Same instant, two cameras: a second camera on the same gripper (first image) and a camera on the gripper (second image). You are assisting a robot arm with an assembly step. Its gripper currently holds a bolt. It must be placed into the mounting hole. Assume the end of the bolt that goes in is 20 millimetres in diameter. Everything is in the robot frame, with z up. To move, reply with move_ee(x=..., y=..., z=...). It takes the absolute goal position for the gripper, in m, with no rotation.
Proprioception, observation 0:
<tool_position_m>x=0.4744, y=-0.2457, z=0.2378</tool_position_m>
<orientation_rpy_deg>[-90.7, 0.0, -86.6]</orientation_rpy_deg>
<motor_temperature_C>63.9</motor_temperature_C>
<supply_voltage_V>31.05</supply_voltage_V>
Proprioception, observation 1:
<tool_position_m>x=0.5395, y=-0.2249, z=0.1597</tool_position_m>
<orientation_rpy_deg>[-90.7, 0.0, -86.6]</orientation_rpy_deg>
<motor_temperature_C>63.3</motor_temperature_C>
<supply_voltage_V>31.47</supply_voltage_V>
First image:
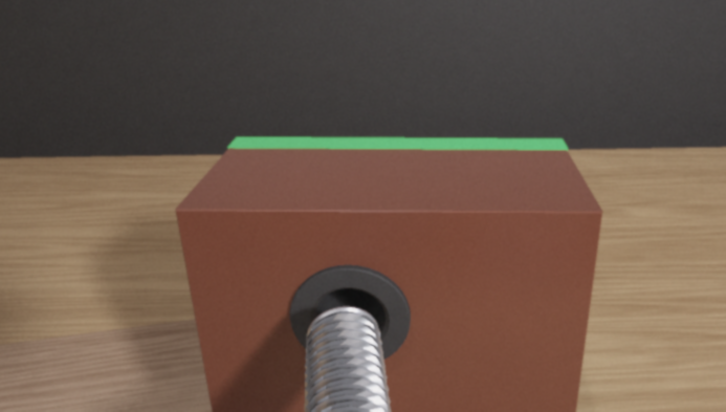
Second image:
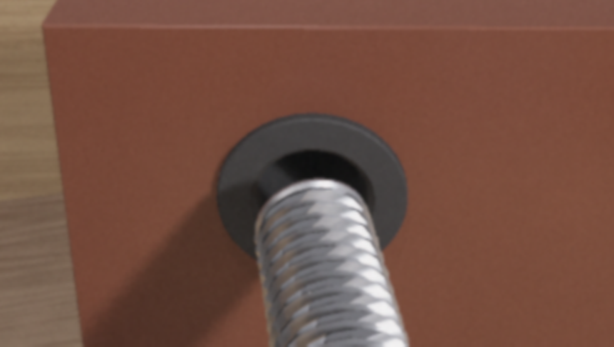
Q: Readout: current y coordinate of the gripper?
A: -0.2249
